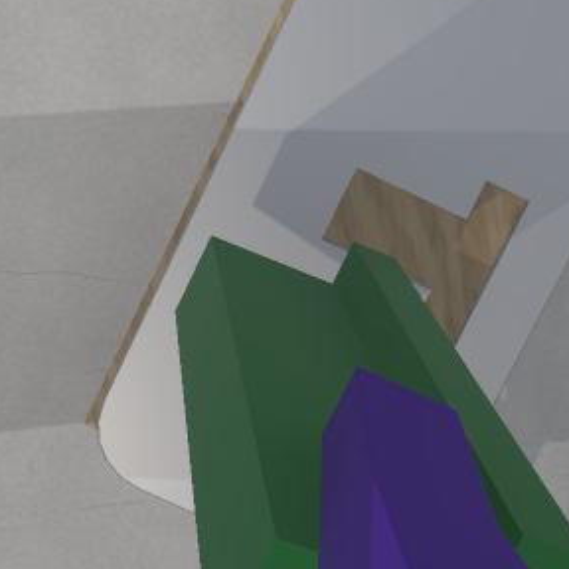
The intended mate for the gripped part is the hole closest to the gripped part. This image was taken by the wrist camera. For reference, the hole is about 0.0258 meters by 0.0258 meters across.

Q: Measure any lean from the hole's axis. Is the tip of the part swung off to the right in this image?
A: No.
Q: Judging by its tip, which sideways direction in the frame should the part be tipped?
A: Right
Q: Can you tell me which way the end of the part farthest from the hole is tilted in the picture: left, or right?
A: Right
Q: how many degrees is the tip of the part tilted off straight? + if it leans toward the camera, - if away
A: +5°
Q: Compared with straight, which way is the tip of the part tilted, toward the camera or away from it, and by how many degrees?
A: Toward the camera, 5°
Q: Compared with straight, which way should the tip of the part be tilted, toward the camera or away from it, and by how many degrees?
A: Away from the camera, 5°
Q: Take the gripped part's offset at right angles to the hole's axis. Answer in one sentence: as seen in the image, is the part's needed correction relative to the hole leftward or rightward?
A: Its needed correction is rightward.
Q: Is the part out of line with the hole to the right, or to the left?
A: left
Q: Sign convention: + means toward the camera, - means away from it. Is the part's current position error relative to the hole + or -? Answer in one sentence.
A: The error is -.
